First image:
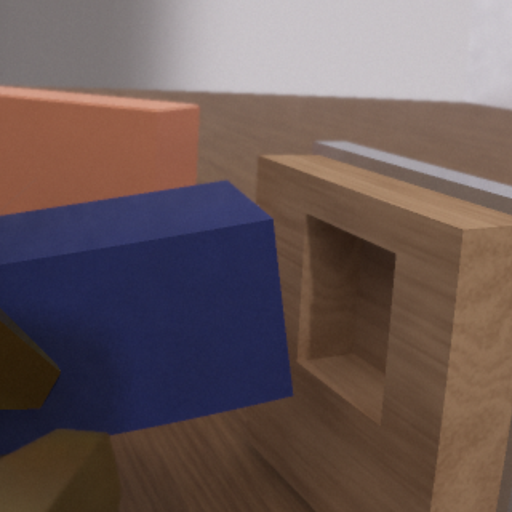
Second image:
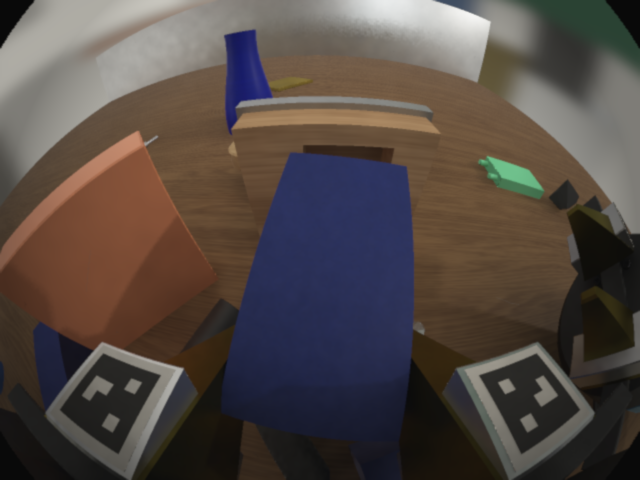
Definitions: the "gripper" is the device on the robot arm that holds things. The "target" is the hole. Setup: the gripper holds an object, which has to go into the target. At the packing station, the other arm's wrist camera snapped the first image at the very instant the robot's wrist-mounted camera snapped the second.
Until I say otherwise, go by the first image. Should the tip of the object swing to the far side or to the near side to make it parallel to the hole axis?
Far side

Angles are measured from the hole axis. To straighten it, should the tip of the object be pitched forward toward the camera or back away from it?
The tip should be pitched back away from the camera.

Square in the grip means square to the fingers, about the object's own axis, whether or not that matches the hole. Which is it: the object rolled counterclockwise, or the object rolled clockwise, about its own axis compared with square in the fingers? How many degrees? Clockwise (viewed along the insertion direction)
1° counterclockwise

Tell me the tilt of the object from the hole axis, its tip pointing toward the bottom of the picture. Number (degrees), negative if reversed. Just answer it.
-6

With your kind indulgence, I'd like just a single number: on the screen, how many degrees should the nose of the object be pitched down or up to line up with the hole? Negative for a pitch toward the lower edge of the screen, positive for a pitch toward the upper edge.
-6°

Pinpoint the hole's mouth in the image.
(340, 314)

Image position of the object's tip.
(257, 281)

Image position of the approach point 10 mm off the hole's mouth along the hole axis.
(290, 320)

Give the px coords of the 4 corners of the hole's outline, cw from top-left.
(306, 213), (396, 253), (380, 425), (297, 361)

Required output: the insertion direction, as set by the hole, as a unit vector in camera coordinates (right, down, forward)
[0.85, 0.00, 0.52]

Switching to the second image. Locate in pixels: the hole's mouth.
(346, 182)

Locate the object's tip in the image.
(344, 195)

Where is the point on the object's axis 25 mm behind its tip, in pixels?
(333, 275)

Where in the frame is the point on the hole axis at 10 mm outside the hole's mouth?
(348, 200)

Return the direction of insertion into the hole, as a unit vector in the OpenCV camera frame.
[0.00, -0.78, 0.62]

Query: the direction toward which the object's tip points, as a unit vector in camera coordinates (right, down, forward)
[0.16, -0.86, 0.48]

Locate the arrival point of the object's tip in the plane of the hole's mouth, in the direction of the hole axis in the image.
(341, 166)

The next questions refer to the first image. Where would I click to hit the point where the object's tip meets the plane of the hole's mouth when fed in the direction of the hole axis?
(336, 274)

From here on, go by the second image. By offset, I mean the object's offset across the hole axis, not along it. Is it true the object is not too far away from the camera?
Yes

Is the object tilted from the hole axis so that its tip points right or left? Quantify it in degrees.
11° right

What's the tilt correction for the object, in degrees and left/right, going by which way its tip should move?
11° left
